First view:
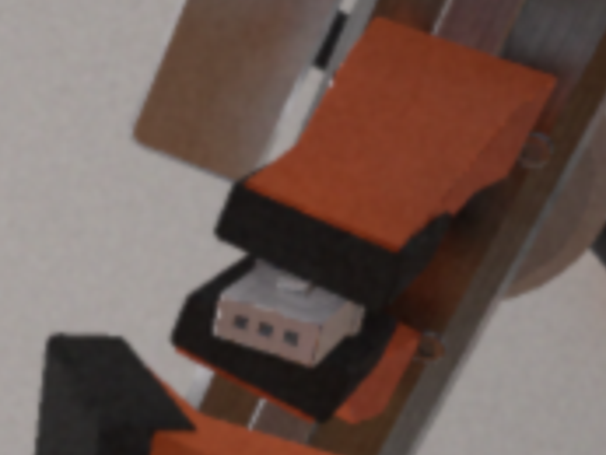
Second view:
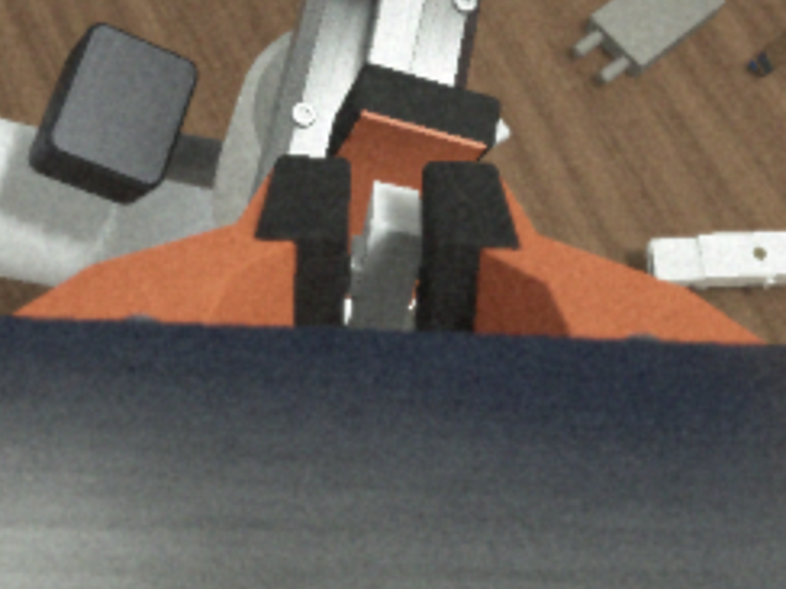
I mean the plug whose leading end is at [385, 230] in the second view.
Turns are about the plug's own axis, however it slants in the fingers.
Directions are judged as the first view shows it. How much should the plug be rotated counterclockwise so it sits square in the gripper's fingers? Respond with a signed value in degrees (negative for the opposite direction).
-10

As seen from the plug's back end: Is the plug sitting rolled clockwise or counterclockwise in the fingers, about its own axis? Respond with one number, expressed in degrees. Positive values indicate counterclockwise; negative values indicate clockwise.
-10

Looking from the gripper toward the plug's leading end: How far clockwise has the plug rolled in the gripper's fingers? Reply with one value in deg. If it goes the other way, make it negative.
+10
